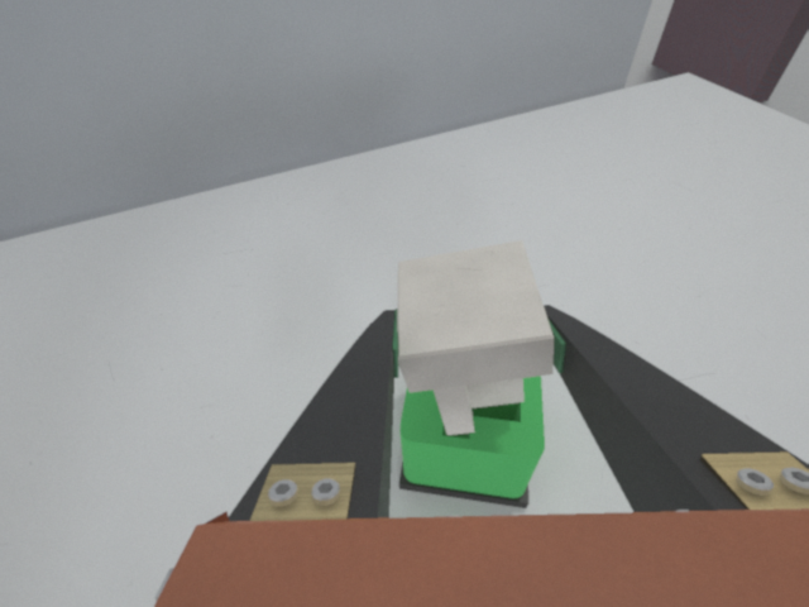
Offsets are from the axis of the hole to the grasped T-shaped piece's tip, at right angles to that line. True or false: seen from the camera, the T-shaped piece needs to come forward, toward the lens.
False
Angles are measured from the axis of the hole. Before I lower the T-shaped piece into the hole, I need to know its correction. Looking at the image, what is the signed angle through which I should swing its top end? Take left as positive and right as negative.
-11°
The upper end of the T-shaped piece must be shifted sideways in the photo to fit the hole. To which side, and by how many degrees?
Right, 11°
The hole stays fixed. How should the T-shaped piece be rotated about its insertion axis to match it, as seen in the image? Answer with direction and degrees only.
clockwise 10 degrees
